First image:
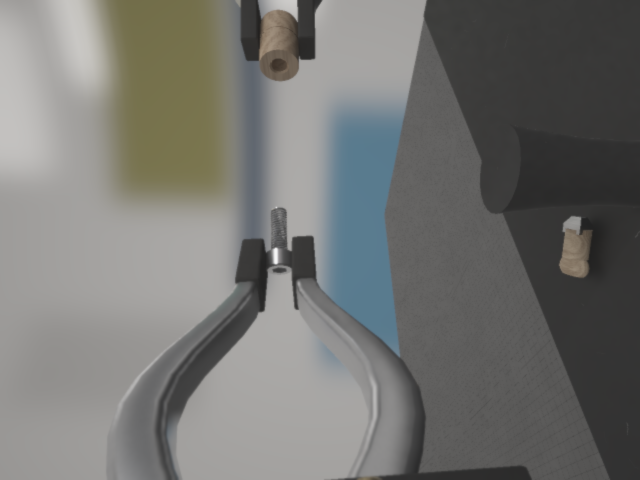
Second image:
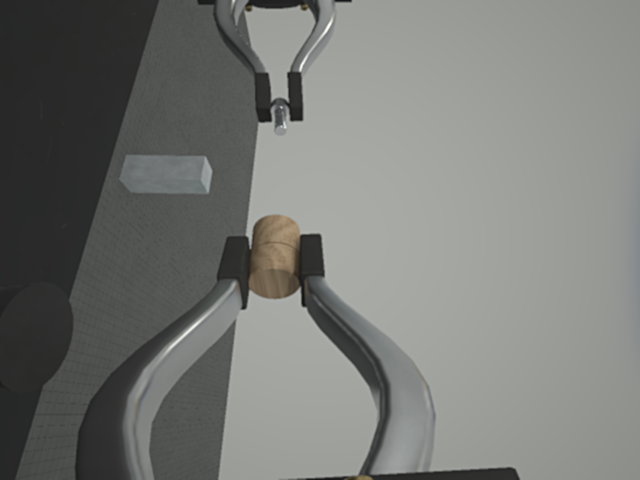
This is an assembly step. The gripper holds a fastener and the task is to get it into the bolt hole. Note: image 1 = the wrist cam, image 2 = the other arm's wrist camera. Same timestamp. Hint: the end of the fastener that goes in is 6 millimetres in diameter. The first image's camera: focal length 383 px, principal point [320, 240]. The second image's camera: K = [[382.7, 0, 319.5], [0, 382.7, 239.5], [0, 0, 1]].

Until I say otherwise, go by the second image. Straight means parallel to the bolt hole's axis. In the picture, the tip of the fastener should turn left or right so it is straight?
left

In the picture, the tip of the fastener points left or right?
right

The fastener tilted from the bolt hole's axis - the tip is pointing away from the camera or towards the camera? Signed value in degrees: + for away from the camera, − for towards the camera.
4

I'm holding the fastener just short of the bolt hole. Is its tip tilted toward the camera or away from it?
Away from the camera.

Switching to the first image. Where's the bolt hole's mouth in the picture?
[279, 66]

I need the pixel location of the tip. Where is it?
[278, 211]

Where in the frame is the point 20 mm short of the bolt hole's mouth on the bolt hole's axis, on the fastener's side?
[279, 102]

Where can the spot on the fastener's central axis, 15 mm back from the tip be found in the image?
[279, 248]

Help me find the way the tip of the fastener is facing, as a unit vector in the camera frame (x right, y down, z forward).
[-0.06, -0.89, 0.45]

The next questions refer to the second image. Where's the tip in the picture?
[280, 131]

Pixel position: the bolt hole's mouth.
[276, 231]

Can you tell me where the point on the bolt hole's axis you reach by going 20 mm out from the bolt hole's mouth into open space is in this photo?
[277, 196]

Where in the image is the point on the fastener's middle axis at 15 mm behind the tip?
[280, 113]

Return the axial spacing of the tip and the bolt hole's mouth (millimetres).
69.7

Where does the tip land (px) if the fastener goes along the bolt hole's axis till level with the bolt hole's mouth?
[276, 231]

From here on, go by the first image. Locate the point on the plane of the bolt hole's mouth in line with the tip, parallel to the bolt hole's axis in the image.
[279, 66]
